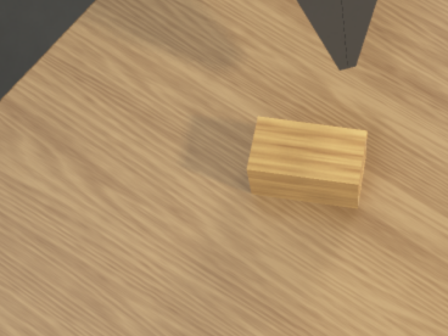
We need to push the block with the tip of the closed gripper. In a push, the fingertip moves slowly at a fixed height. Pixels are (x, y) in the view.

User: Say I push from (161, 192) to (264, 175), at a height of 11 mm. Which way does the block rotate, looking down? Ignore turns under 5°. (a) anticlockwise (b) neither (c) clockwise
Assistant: b
